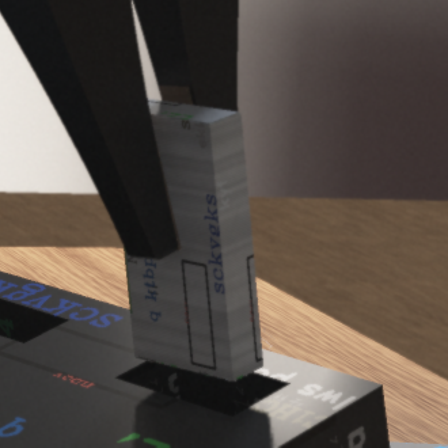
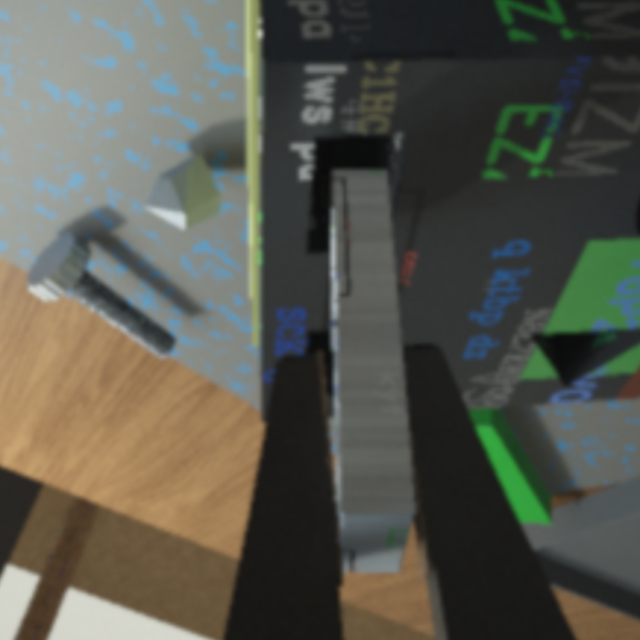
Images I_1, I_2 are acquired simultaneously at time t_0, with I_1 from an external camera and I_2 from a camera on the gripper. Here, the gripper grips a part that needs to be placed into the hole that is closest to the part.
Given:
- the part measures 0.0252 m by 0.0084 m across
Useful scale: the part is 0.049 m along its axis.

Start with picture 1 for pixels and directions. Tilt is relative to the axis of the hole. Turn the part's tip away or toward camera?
away
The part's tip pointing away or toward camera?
toward
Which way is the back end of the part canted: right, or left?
It's canted right.
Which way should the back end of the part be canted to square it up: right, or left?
It should be canted left.
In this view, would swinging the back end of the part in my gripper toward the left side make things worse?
No
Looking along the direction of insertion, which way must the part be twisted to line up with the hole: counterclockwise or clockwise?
clockwise
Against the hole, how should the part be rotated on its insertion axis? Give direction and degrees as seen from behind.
Clockwise 3°
